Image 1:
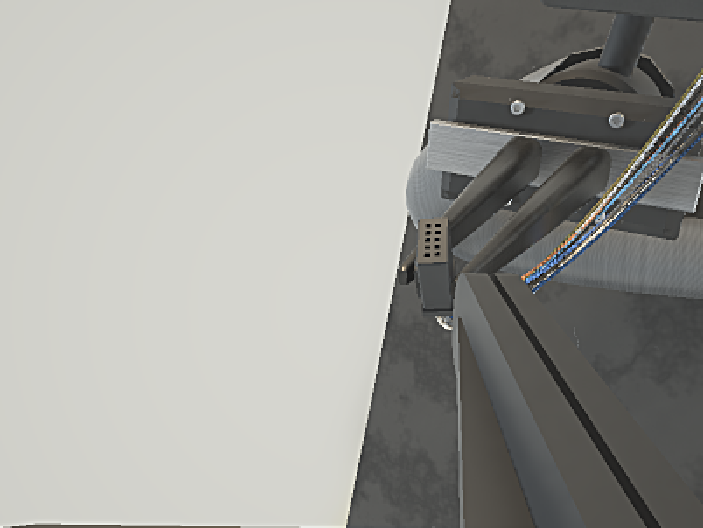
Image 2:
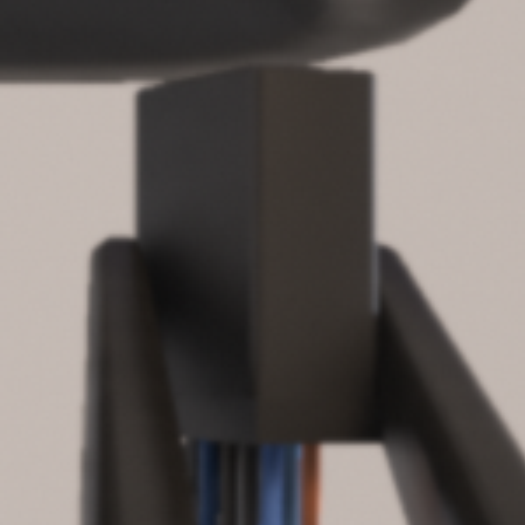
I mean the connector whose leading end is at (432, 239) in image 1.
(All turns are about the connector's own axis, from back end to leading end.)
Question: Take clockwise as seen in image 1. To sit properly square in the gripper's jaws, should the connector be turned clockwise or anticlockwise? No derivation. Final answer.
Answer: Clockwise
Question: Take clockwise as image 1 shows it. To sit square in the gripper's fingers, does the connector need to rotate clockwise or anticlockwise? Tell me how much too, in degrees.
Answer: Clockwise, 19°
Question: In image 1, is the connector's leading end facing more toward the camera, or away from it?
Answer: Toward
